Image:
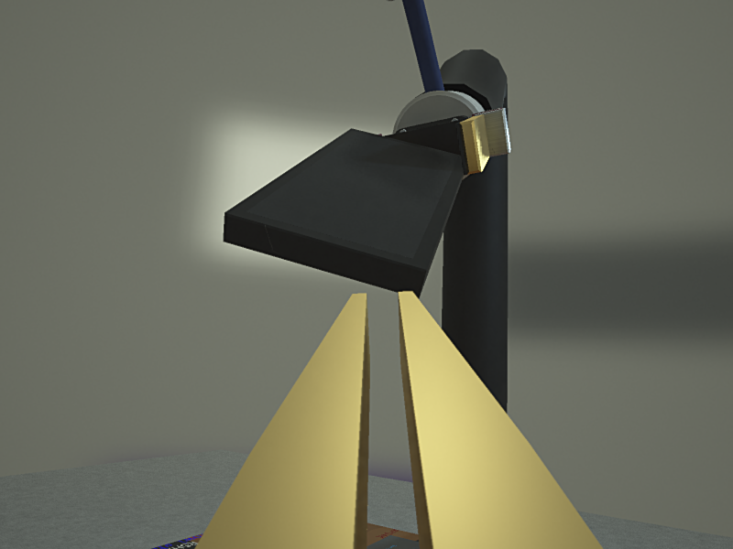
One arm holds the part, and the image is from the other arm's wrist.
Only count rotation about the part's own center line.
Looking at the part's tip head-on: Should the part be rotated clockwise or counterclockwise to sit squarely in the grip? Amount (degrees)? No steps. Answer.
25 degrees counterclockwise
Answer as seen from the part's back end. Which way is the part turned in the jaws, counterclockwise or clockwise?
Counterclockwise
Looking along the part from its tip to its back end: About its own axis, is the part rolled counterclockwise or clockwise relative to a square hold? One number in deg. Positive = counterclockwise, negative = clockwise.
-25
